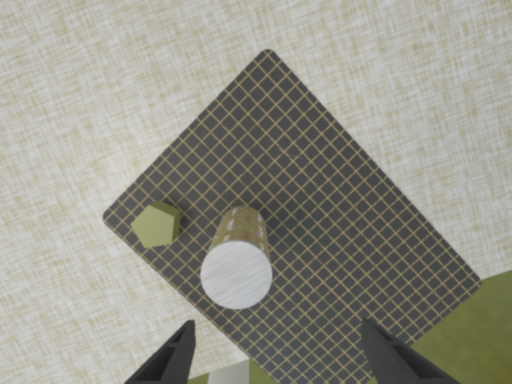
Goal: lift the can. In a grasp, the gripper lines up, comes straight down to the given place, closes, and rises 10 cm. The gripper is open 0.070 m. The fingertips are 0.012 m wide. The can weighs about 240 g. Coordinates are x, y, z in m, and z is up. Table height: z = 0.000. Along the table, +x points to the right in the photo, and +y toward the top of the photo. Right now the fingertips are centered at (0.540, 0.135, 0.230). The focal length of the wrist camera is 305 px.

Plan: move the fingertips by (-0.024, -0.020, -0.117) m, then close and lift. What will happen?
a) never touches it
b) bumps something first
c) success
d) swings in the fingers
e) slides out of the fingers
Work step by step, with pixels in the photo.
Open fingertips: (193, 267) and (279, 266)
Their height above the table: 0.112 m
Way in: clear.
The fingers overlap it by 0.022 m from their tips.
Width at the pads: 0.052 m
Once gripped, the pads press on it head-on.
Weight: about 240 g
Center of mass: (240, 246), 0.002 m horizontally from the middle of where it's gripped
The pads can hold that.
Answer: c
